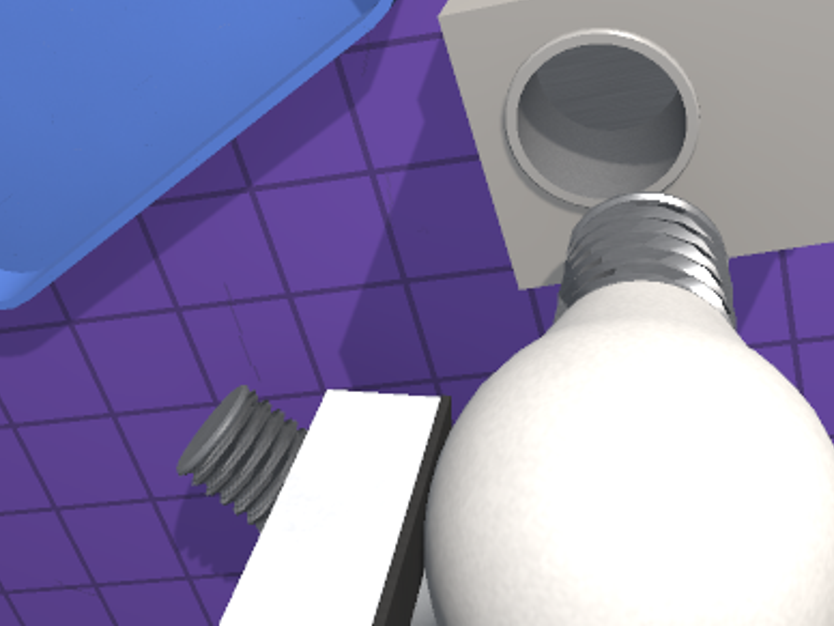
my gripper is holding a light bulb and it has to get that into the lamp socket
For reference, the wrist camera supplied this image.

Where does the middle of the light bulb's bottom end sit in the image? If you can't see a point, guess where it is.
(646, 258)
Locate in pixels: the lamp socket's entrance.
(601, 124)
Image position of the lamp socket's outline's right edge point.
(686, 130)
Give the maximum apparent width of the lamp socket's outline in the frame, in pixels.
171 px
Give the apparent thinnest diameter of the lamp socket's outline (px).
154 px
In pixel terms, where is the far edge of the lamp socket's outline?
(596, 198)
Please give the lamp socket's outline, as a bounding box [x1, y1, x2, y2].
[517, 44, 686, 198]
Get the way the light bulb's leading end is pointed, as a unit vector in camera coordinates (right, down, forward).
[0.08, -0.41, 0.91]
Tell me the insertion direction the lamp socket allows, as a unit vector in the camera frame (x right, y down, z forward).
[0.08, -0.41, 0.91]
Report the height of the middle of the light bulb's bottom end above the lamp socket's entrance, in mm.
6.7 mm
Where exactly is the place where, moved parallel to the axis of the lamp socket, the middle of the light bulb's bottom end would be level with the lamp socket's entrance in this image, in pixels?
(647, 236)
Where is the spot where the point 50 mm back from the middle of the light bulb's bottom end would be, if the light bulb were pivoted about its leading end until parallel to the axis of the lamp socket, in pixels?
(639, 496)
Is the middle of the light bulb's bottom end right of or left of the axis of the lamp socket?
Right
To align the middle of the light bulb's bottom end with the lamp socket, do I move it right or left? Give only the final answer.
Left
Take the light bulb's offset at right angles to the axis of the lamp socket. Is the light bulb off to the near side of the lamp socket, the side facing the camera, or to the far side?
far
